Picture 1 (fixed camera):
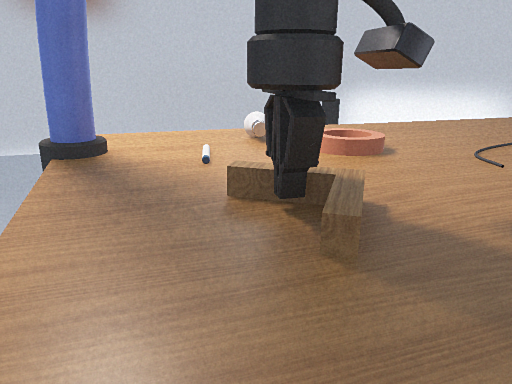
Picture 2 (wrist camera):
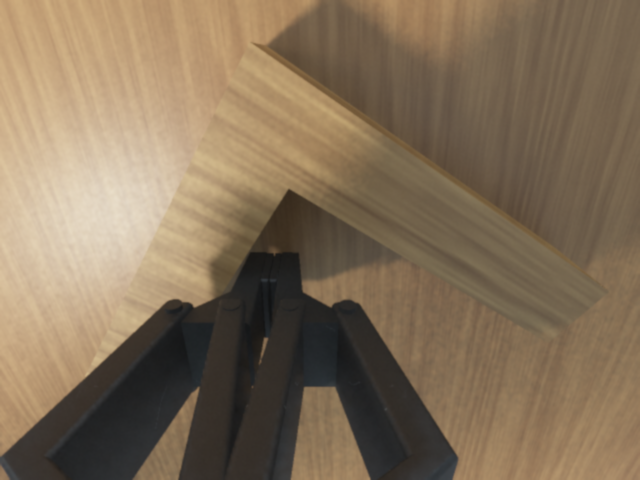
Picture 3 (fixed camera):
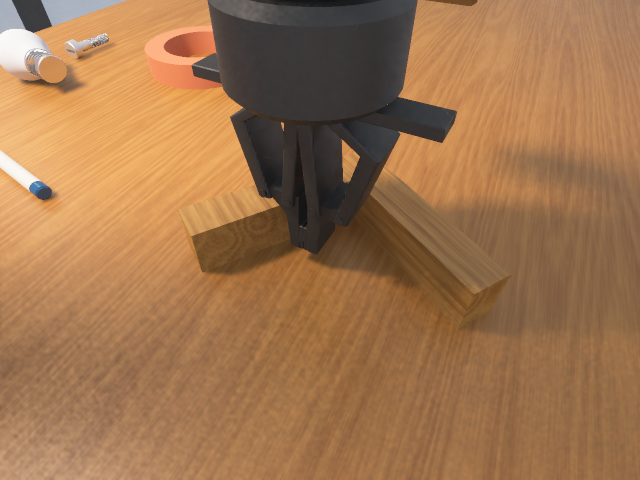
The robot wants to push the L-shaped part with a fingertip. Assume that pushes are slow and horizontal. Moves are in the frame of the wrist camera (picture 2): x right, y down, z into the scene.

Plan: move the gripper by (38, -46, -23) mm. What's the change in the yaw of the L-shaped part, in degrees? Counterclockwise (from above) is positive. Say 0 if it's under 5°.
0

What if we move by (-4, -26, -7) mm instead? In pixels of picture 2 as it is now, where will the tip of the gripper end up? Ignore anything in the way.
(262, 206)

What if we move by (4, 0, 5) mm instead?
(288, 278)

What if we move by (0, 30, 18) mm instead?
(281, 348)

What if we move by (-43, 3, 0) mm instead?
(156, 287)
